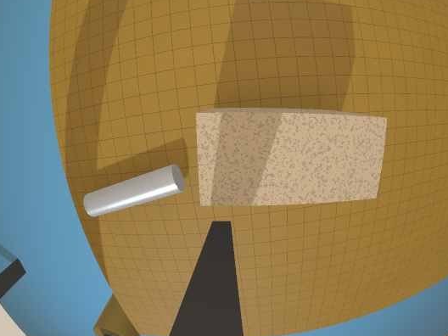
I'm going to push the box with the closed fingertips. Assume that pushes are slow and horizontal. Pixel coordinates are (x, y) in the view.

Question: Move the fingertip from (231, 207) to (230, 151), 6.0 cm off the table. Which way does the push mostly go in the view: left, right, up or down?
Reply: up

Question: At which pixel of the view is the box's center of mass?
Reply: (283, 145)

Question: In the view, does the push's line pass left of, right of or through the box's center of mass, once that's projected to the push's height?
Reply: Left of it

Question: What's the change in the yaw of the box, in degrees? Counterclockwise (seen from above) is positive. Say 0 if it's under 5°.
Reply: -26
